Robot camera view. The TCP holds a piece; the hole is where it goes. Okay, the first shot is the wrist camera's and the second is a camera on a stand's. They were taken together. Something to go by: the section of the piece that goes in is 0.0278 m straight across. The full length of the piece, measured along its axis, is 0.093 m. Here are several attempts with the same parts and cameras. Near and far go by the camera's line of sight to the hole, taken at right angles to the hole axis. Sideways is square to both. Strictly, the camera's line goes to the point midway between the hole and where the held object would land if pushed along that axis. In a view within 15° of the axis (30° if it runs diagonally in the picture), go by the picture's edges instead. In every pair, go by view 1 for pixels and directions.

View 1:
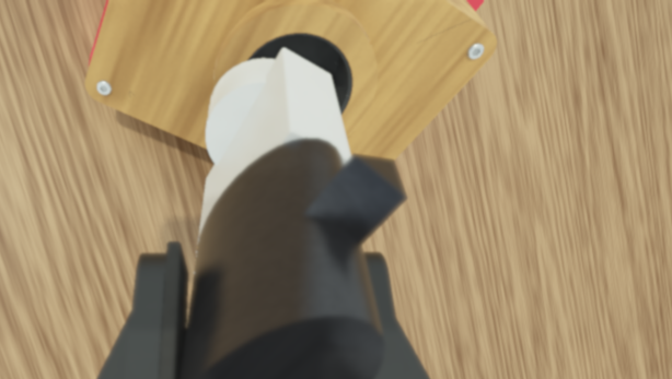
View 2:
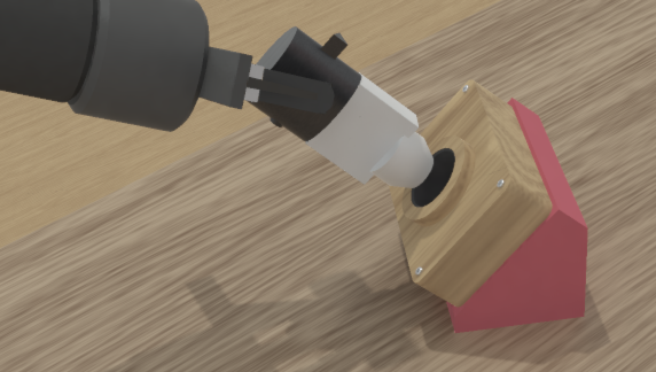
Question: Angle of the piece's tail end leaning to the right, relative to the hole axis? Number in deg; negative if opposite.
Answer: -1

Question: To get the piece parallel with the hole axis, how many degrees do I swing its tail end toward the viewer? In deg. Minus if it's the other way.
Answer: -4

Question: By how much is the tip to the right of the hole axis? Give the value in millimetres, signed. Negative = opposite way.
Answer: -8.8

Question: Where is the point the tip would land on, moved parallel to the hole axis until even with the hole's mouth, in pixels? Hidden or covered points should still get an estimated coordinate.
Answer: [262, 91]

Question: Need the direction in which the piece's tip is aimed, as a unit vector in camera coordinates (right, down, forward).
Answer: [0.03, -0.71, 0.70]

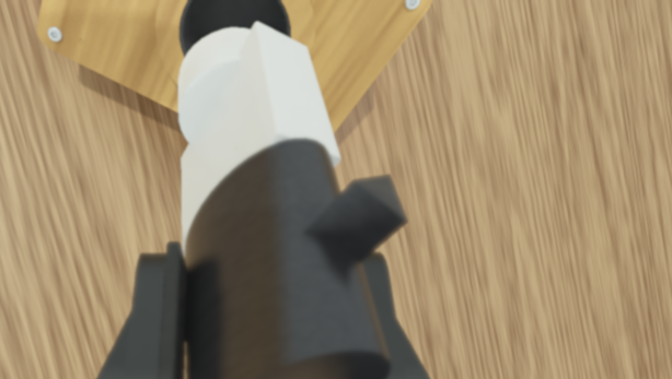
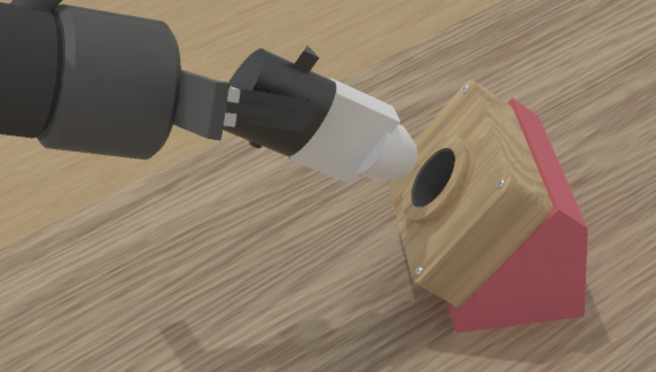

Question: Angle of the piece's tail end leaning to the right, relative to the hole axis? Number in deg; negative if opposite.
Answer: 8

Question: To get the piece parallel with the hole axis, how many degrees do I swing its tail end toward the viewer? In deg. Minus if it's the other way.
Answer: 7

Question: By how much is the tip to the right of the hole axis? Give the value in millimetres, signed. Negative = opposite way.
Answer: 0.3

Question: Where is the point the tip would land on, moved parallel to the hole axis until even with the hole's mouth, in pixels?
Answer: [235, 38]

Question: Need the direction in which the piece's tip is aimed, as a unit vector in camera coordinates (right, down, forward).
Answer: [-0.07, -0.80, 0.59]

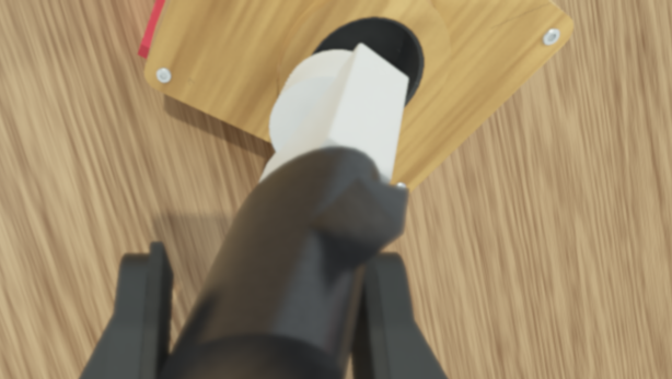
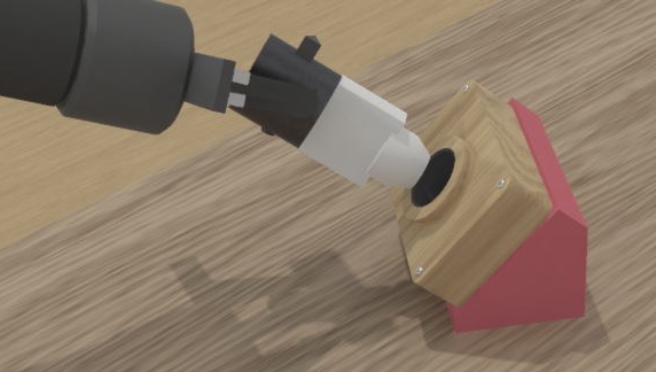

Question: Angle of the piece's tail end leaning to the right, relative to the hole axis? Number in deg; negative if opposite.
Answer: -16

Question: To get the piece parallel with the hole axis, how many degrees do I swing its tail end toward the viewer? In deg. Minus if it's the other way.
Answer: -8

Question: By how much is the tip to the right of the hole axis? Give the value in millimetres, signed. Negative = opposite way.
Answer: -5.4

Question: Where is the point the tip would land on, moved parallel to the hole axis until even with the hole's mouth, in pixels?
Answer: [340, 79]

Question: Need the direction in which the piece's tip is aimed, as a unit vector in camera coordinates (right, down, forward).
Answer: [0.30, -0.72, 0.63]

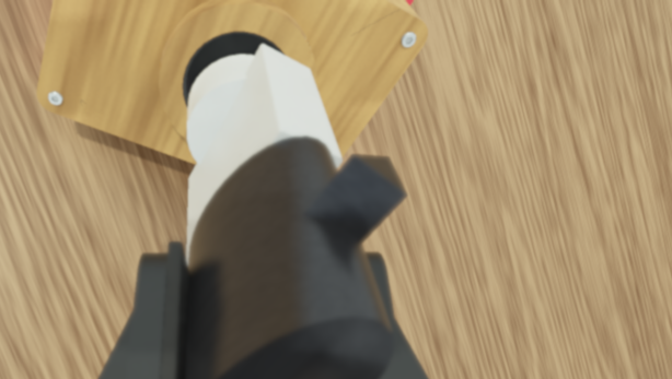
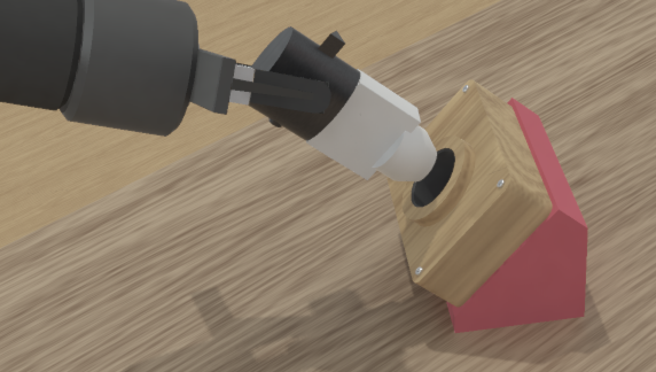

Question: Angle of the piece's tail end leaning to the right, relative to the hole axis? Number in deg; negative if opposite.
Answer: 0

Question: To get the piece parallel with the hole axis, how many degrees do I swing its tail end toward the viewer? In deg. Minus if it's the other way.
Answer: 0

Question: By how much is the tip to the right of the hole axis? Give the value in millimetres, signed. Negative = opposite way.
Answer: 0.4

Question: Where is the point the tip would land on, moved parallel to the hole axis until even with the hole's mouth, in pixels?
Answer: [238, 79]

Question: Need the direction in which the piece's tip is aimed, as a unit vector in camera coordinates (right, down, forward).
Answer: [-0.05, -0.73, 0.69]
